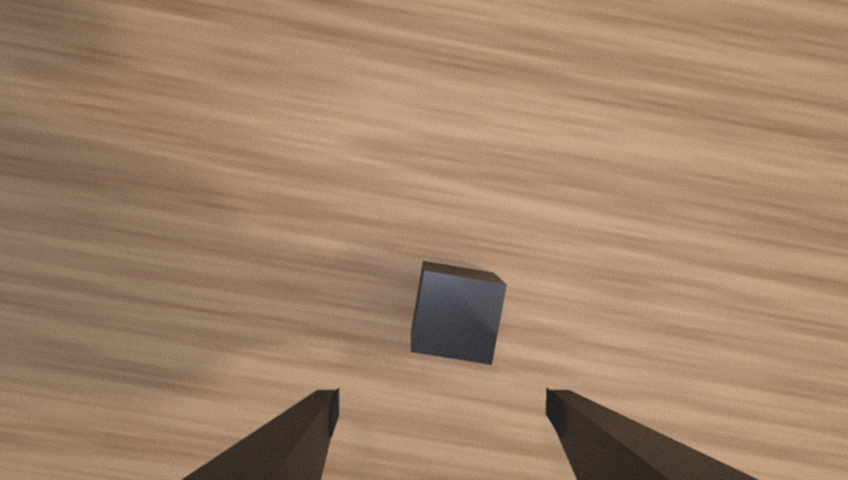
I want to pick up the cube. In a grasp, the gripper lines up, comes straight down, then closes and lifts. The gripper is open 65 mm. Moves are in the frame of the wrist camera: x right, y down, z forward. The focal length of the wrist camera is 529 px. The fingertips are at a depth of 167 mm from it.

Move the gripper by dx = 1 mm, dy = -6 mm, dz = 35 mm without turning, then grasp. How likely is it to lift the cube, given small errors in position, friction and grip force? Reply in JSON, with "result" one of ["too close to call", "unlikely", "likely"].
{"result": "too close to call"}

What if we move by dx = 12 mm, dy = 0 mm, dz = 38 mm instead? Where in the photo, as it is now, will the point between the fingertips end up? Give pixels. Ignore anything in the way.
(471, 371)
